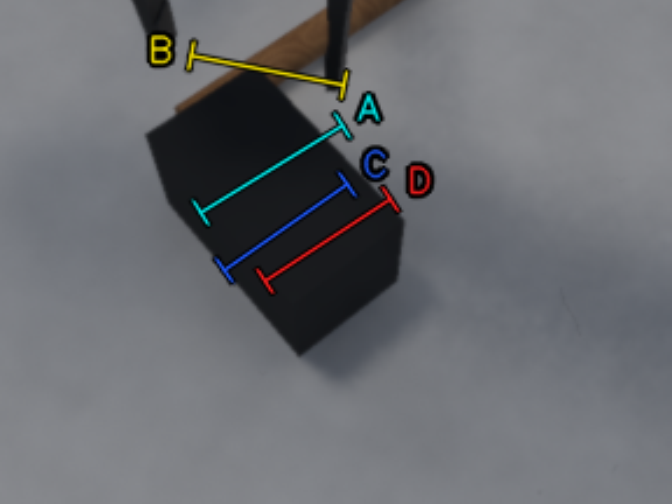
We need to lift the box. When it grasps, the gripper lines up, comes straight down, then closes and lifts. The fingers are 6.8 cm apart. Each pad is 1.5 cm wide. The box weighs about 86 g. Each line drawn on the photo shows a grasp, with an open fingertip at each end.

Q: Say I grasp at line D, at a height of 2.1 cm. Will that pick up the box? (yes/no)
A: no
